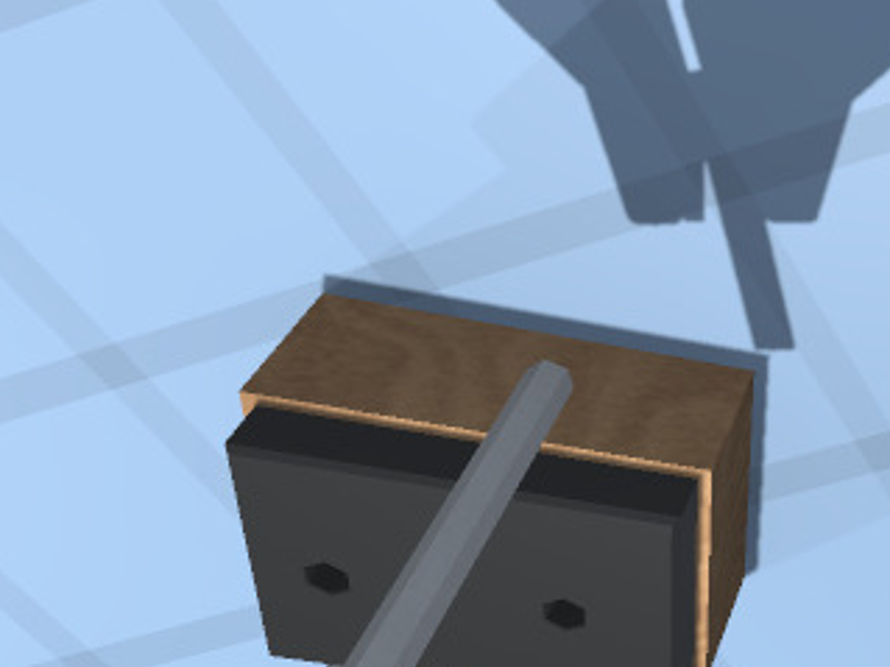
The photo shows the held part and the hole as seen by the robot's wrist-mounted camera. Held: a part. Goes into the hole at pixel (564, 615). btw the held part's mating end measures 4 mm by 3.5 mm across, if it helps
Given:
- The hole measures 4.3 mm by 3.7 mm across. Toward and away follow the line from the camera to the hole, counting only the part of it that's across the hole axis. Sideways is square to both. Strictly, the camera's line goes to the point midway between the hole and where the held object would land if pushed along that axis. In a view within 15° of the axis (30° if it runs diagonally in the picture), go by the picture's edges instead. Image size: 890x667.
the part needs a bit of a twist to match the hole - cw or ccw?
cw
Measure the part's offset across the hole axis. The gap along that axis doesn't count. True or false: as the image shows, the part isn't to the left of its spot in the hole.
False
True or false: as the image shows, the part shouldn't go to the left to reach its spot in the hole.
True
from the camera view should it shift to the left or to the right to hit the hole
to the right
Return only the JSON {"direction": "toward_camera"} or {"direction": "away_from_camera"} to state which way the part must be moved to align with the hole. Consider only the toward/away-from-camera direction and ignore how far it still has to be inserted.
{"direction": "away_from_camera"}
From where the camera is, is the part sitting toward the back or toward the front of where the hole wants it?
front
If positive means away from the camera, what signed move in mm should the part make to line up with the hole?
+27.8 mm
